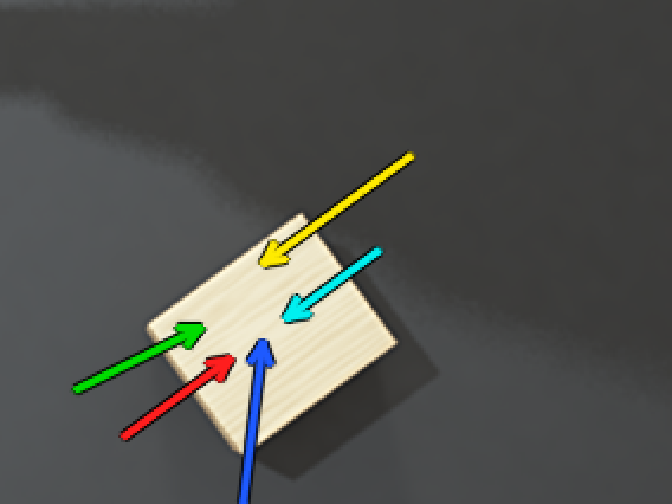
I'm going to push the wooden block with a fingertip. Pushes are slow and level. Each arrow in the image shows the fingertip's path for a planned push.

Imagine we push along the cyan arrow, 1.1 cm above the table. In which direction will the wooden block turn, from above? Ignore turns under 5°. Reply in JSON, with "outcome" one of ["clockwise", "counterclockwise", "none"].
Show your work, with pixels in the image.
The push goes from [378, 251] to [287, 317].
In the image, it goes mostly left.
The center of mass is at [265, 335].
The push's line passes through the center of mass.
Pushing left, through the center of mass, slides it with almost no turn.
Answer: {"outcome": "none"}
